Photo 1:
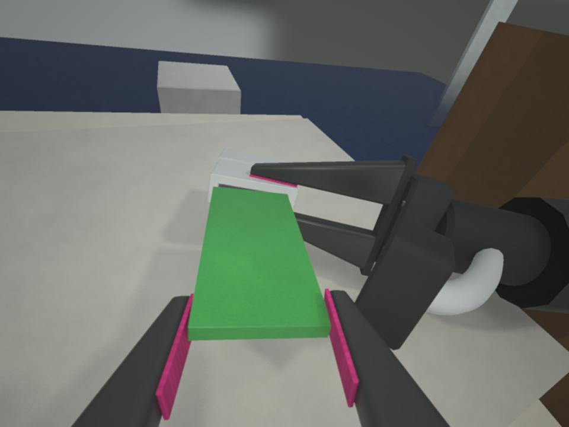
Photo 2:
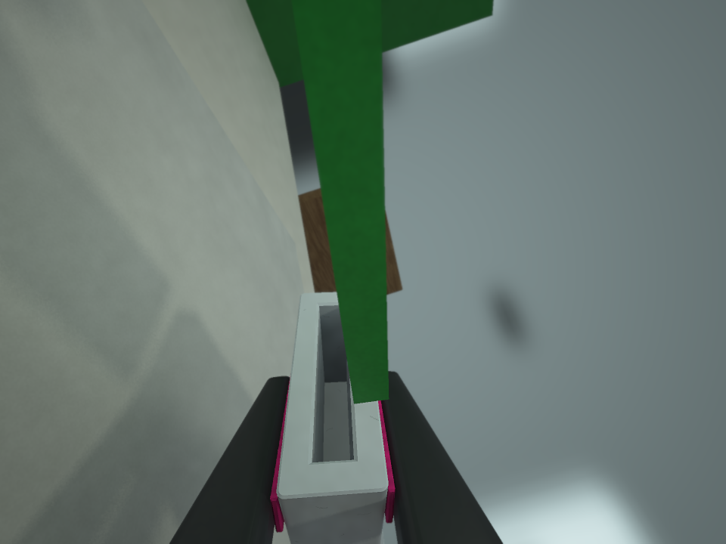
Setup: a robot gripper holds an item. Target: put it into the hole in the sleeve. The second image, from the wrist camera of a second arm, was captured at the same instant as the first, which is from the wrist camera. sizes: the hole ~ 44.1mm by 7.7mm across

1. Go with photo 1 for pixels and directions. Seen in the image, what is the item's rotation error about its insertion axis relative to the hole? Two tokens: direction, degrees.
anticlockwise 2

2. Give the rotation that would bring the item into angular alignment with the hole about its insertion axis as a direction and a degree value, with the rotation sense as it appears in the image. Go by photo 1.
clockwise 2 deg

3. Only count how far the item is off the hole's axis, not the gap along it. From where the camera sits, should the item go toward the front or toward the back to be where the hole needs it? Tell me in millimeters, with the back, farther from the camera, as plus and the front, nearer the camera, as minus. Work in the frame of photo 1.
+6 mm

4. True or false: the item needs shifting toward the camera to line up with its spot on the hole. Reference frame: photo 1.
False

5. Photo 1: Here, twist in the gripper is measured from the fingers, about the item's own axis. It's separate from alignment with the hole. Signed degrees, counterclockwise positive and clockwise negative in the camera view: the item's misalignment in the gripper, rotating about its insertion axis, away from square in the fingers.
-9°

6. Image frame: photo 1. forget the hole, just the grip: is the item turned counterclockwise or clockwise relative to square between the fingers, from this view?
clockwise

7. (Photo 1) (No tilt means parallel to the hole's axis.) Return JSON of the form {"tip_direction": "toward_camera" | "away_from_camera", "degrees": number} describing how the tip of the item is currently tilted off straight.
{"tip_direction": "toward_camera", "degrees": 5}

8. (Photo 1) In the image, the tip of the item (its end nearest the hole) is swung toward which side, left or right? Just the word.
left

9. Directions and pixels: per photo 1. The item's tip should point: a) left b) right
b
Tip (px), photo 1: x=250, y=194
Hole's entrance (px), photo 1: x=252, y=195
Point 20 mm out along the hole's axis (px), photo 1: x=251, y=208
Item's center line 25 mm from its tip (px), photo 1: x=252, y=217
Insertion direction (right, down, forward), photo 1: [-0.07, -0.43, 0.90]
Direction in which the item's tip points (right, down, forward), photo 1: [-0.15, -0.52, 0.84]
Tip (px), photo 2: x=358, y=311
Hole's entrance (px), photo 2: x=332, y=363
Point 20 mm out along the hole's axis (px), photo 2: x=329, y=297
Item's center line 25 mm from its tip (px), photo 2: x=348, y=210
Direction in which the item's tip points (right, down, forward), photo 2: [0.06, 0.76, 0.65]
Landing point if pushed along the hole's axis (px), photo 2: x=358, y=356
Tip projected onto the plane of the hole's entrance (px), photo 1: x=251, y=186

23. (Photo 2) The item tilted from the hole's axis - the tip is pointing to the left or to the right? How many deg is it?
Right, 5°

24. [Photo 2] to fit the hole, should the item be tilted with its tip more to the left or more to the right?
left
